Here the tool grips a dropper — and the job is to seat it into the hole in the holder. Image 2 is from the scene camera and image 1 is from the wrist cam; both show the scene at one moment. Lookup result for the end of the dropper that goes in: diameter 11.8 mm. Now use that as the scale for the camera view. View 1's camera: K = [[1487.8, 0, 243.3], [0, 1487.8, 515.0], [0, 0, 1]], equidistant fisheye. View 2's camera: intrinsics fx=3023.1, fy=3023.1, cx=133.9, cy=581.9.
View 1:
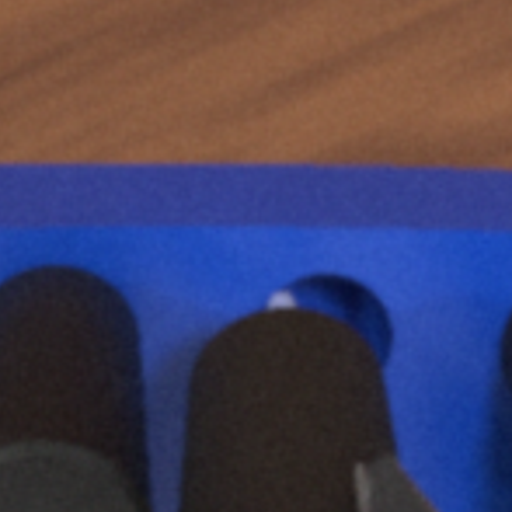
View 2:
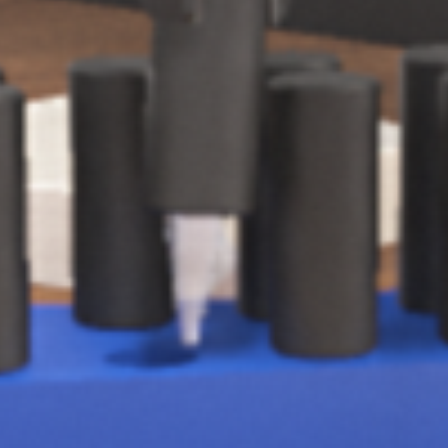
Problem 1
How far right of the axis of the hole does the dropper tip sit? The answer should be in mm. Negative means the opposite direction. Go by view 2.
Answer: 7.0
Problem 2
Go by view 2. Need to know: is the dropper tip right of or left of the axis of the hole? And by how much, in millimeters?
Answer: right, 7.0 mm
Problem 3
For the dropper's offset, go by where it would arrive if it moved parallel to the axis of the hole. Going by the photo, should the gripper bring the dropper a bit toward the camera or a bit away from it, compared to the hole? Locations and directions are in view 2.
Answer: A bit away from the camera, 5.9 mm.
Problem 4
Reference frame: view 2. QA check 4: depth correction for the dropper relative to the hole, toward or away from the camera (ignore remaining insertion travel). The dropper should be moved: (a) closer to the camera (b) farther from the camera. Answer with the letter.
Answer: b
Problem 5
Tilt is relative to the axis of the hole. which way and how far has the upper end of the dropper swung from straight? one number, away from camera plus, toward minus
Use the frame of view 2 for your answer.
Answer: +5°
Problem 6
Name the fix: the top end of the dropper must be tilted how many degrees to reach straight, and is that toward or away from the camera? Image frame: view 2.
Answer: 5 degrees toward the camera
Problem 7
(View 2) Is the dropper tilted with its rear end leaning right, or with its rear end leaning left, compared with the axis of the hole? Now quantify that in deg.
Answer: right, 4 degrees
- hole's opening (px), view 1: (322, 341)
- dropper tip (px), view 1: (281, 300)
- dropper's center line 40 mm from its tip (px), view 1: (290, 468)
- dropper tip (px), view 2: (188, 342)
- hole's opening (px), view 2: (151, 358)
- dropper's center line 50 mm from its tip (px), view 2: (206, 71)
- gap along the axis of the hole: 4.3 mm
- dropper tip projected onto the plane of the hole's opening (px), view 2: (188, 364)
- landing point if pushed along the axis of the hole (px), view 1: (277, 288)
